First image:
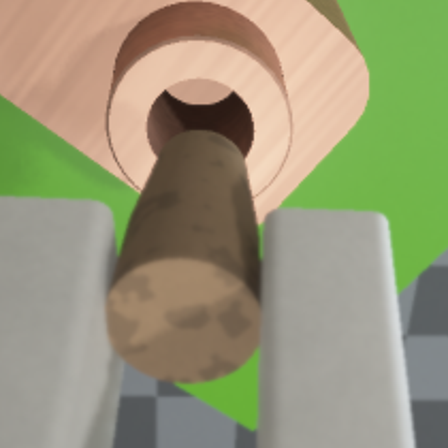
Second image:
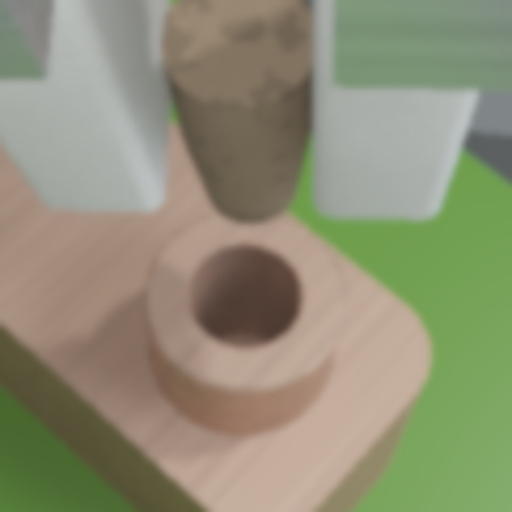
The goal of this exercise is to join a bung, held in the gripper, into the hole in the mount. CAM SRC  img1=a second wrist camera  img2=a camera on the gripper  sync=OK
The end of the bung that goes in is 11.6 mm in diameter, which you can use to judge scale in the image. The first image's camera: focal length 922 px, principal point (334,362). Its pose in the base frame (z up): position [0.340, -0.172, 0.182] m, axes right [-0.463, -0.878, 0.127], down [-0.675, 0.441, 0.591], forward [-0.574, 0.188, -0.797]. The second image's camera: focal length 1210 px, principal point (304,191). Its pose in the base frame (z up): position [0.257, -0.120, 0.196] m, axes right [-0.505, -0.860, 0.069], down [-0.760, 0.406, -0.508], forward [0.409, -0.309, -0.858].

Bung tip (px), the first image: (201,171)
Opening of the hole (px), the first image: (200,131)
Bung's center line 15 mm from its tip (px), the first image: (191,257)
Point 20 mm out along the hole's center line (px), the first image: (203,210)
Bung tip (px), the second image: (252,183)
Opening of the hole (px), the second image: (245,295)
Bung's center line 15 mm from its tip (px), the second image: (244,101)
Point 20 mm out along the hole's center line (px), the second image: (251,200)
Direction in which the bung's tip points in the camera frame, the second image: [0.00, 0.45, 0.89]
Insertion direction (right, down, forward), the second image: [-0.07, 0.51, 0.86]
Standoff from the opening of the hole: 17.9 mm
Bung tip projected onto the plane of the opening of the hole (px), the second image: (246,268)
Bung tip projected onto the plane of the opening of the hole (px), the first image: (200,104)
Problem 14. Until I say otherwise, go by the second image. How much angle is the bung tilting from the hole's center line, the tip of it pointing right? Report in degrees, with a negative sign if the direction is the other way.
3.9
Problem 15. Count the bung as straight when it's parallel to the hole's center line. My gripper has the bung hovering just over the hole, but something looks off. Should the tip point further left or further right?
Further left.
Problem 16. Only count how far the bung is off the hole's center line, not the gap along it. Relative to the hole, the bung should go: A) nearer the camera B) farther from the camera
A
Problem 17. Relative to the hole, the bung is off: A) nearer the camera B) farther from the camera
B
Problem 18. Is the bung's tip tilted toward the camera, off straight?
No.
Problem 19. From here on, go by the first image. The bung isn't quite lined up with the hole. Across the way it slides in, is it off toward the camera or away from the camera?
toward
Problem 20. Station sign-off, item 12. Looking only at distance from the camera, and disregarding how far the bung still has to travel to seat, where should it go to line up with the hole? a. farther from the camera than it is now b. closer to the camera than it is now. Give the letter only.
a
